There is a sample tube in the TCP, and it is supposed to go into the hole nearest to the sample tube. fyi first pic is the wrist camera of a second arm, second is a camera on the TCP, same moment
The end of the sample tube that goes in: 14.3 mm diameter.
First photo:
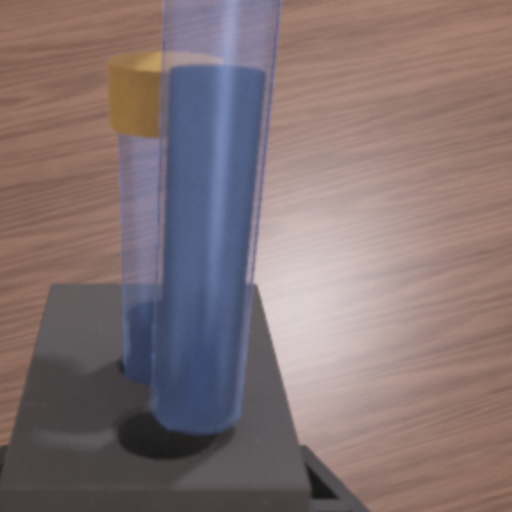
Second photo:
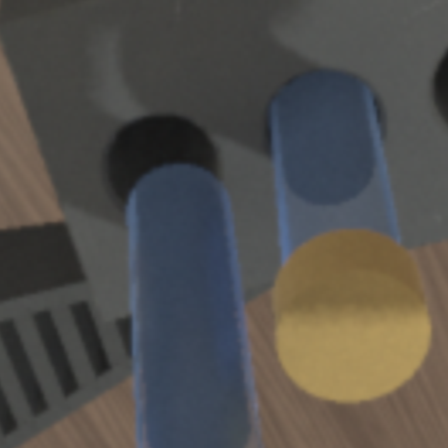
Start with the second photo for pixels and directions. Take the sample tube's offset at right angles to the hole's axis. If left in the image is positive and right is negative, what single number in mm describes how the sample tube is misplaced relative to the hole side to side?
-2.4 mm

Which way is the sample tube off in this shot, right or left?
It's off to the right.

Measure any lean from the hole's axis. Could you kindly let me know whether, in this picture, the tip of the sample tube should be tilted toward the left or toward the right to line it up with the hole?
The tip should be tilted toward the right.

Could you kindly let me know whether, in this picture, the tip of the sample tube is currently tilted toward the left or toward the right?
The tip is tilted toward the left.

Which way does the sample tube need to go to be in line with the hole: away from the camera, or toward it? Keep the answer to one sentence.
It needs to go toward the camera.
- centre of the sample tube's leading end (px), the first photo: x=195, y=415
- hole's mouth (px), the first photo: x=164, y=430
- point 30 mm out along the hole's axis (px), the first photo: x=166, y=249
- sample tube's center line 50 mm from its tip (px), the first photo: x=217, y=69
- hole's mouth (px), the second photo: x=162, y=169
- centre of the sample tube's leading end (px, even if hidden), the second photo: x=178, y=208
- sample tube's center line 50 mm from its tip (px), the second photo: x=198, y=432
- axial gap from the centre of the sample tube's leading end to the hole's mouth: 2.2 mm
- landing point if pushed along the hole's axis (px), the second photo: x=179, y=200
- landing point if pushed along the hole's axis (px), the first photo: x=194, y=426
